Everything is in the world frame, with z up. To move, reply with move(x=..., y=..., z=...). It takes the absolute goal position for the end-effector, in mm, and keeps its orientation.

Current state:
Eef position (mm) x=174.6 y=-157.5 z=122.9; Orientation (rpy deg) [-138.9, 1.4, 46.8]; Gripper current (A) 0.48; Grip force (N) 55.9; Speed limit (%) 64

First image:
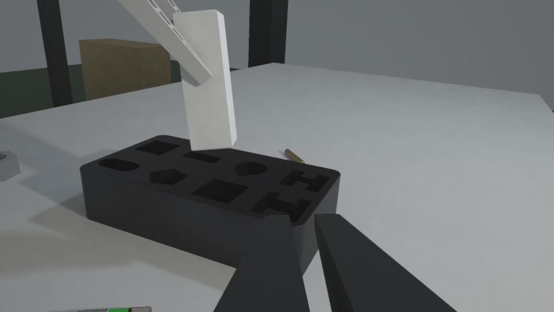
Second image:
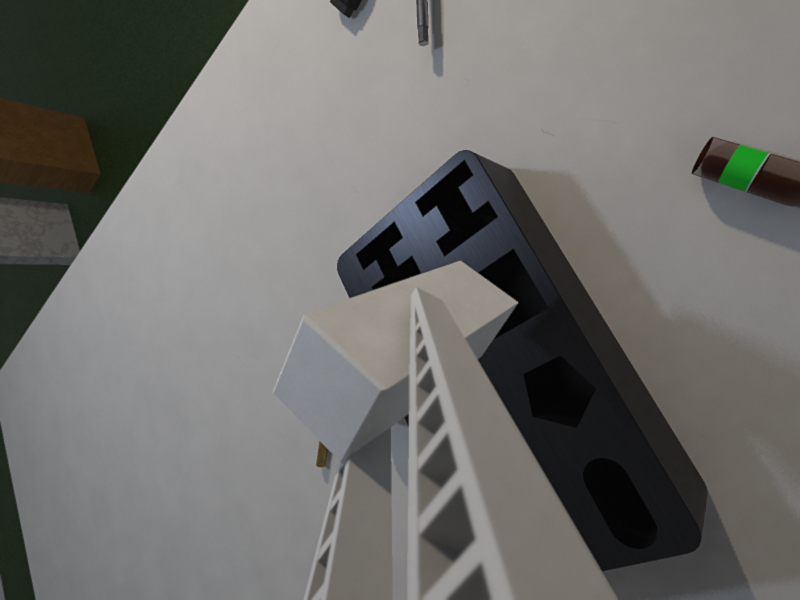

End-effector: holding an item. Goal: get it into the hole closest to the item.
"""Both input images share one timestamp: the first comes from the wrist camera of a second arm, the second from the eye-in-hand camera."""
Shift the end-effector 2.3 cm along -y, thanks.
move(x=174.6, y=-180.5, z=122.9)
